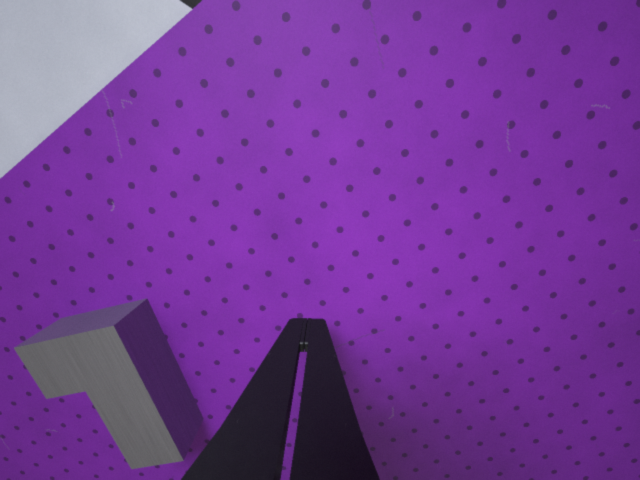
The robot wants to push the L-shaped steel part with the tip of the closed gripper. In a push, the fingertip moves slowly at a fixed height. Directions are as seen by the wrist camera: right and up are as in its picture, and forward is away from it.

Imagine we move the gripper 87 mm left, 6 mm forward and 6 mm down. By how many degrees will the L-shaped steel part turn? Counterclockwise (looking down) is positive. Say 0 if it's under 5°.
27
